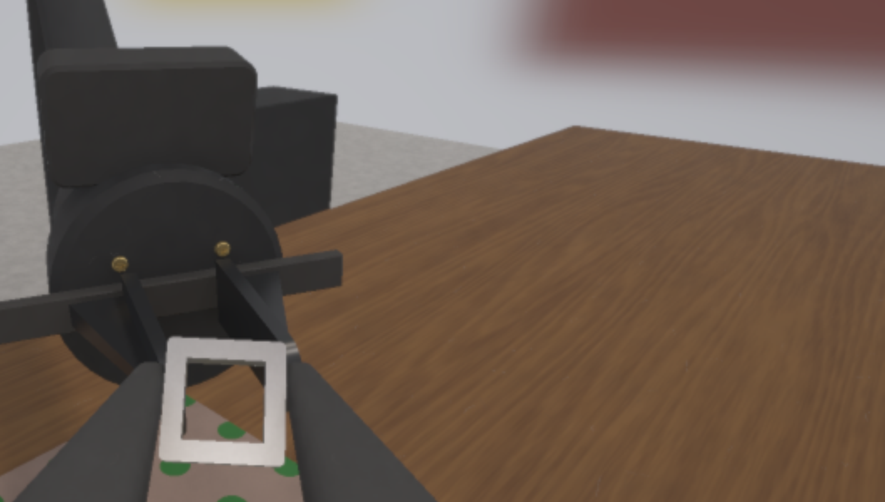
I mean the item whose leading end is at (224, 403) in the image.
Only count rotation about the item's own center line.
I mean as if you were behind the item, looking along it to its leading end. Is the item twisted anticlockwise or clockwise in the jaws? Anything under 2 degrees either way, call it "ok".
Clockwise
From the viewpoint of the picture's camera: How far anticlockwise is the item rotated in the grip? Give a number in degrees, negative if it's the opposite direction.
-3
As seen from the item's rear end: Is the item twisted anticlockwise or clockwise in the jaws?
Clockwise
